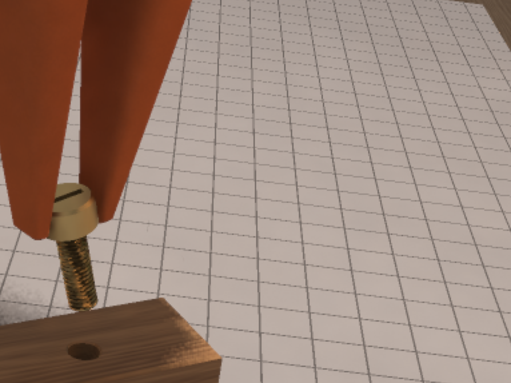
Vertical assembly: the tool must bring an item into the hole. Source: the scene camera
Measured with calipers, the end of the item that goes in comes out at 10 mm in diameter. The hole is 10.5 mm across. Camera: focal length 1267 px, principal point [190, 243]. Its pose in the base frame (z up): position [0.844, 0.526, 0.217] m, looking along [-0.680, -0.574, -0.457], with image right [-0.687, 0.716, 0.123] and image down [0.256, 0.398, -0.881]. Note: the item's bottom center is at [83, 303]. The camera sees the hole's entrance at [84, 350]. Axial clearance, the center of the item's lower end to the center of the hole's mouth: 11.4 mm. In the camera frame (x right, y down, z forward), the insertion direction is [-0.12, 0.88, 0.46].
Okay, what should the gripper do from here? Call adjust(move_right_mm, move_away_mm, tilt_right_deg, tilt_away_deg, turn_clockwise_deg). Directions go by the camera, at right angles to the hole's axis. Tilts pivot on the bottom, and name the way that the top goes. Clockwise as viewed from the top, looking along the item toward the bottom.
adjust(1.8, -10.3, 13, 7, 0)
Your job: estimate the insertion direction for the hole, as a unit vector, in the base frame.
[0.00, 0.00, -1.00]
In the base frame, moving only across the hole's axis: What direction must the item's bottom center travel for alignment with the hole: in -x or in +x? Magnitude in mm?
+x, 6.0 mm
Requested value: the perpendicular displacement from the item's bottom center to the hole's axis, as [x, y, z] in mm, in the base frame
[6.0, 8.6, 0.0]
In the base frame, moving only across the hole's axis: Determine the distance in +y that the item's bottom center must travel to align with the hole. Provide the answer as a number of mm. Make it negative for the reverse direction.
8.6
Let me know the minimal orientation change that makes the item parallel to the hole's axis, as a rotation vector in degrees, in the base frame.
[-4, -14, 0]
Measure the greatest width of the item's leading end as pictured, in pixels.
29 px
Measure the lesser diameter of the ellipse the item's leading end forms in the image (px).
17 px
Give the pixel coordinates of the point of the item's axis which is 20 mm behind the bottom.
[73, 253]
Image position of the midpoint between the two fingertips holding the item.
[63, 224]
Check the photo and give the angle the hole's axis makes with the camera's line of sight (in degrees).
57°
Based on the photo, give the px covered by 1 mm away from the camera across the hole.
1.7
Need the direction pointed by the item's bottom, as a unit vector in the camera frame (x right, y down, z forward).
[0.10, 0.82, 0.56]
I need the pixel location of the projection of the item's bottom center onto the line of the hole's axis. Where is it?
[87, 320]
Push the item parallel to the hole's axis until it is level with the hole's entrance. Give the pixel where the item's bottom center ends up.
[80, 333]
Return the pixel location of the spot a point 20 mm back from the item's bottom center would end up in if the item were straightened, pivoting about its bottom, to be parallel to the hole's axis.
[88, 249]
